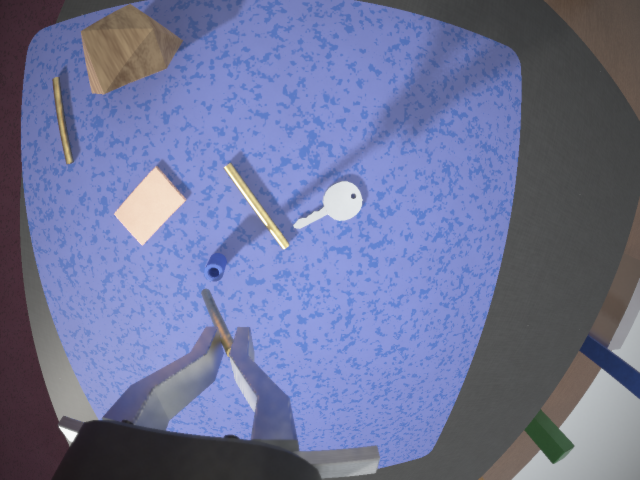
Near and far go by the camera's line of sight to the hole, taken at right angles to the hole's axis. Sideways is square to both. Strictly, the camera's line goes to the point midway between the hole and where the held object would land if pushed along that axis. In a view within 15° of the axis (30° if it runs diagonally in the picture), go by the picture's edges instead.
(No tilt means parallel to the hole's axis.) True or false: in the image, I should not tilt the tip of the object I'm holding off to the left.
True

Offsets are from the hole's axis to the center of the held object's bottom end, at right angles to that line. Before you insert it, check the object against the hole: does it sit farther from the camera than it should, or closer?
Farther
